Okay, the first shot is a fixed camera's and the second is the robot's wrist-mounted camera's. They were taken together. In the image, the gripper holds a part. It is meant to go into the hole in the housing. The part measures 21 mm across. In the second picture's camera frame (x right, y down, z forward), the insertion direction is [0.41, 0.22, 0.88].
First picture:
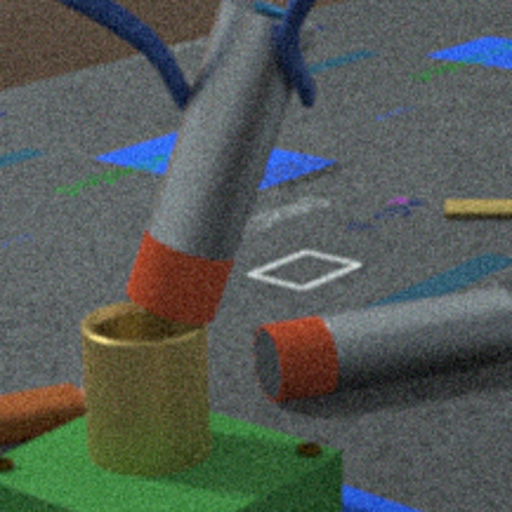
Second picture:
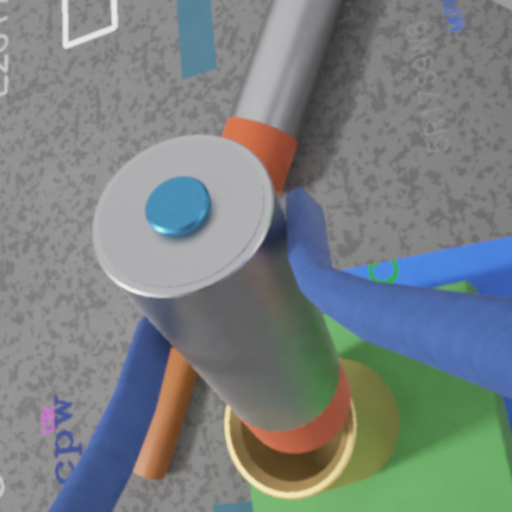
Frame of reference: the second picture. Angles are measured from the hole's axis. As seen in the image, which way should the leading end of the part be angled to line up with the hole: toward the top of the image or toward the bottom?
top
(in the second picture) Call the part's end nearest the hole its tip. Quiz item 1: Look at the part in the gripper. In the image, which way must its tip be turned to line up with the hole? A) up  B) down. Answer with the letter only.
A
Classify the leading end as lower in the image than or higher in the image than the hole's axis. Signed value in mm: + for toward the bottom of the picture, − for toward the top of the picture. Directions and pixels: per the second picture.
-5
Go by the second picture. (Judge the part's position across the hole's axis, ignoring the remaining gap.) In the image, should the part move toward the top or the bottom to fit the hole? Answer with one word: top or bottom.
bottom
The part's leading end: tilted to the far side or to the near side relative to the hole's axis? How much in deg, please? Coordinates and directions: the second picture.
12 deg to the far side
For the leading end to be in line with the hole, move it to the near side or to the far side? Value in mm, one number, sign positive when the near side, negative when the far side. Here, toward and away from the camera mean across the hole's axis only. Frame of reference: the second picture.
-4
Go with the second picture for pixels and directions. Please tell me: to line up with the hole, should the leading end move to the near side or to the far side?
far side
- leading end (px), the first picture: [169, 305]
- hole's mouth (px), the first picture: [143, 321]
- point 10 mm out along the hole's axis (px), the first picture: [141, 279]
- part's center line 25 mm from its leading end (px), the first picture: [204, 203]
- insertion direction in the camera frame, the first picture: [0.05, 0.94, 0.32]
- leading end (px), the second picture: [296, 397]
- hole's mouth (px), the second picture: [286, 423]
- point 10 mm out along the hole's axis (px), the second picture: [265, 424]
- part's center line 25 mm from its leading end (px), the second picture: [268, 352]
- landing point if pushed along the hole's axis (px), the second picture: [303, 398]
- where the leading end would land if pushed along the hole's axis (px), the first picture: [170, 319]
